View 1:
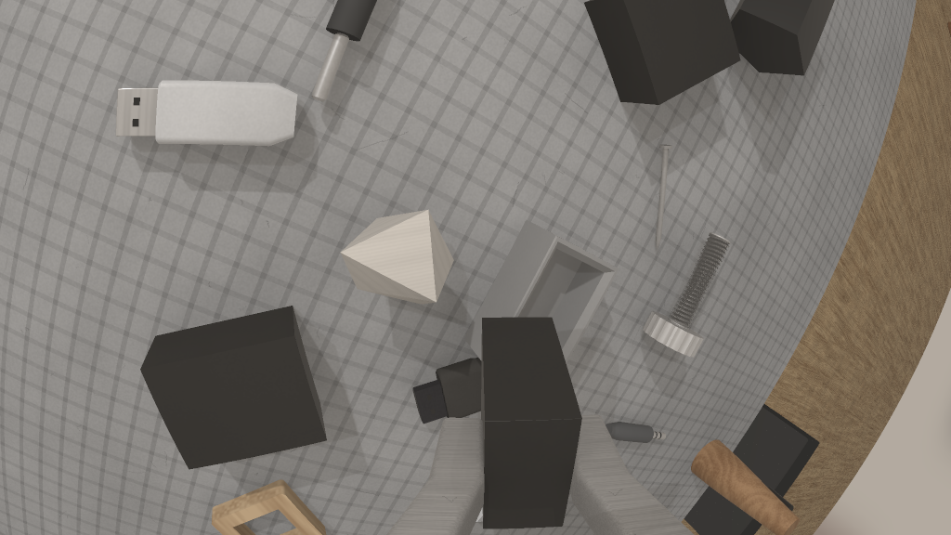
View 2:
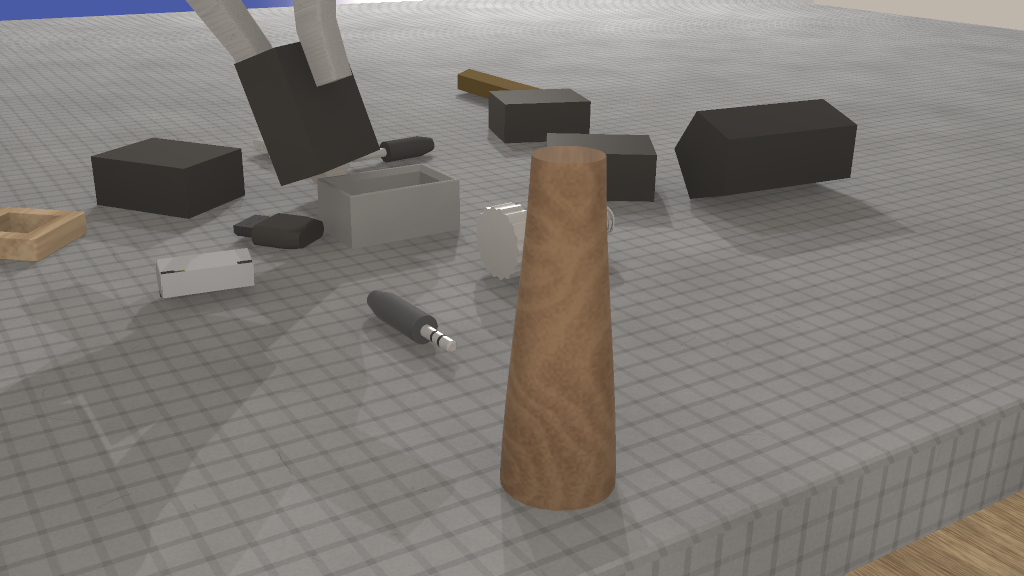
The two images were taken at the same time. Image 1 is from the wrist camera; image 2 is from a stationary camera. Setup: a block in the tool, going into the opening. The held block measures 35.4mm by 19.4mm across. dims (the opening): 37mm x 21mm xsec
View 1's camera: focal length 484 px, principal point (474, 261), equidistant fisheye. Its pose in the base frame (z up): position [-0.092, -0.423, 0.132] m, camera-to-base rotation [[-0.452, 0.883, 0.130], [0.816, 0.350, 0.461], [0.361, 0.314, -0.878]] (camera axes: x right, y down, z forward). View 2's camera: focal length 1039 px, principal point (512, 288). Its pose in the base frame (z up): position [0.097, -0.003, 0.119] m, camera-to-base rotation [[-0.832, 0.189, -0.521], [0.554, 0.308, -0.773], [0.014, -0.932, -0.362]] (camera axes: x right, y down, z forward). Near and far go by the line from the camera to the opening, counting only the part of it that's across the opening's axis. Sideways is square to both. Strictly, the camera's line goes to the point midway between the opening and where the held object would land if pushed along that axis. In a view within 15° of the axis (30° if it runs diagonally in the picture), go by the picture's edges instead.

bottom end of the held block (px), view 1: (514, 370)
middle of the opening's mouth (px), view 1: (555, 317)
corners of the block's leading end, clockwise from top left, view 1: (481, 317), (551, 316), (543, 416), (481, 417)
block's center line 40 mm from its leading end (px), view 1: (526, 468)
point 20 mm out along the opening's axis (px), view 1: (592, 347)
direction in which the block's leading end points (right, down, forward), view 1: [0.00, -0.36, 0.93]
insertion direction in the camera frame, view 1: [-0.36, -0.31, 0.88]
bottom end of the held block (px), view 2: (332, 167)
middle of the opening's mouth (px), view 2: (388, 178)
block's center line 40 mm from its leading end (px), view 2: (291, 58)
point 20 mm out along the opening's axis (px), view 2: (386, 124)
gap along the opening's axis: 5 mm
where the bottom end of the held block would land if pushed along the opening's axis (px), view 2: (332, 180)
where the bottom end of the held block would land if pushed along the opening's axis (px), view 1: (507, 362)

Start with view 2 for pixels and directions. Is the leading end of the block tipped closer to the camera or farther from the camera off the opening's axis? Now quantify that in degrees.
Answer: closer, 11 degrees

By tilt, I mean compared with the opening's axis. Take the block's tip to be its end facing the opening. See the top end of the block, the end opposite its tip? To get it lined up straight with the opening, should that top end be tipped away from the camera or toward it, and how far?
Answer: Toward the camera, 11 degrees.

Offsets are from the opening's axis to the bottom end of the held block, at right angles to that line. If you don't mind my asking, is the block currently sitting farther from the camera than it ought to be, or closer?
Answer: closer

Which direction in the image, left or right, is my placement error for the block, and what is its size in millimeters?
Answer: Left, 20 mm

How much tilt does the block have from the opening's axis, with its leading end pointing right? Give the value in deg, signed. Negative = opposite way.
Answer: 18

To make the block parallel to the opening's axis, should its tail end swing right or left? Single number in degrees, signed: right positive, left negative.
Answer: 18

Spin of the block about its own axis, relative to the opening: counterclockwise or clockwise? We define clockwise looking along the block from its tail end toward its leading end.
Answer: counterclockwise

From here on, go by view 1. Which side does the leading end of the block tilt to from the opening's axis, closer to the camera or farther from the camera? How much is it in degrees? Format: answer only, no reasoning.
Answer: farther, 13 degrees

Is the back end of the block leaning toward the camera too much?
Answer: Yes
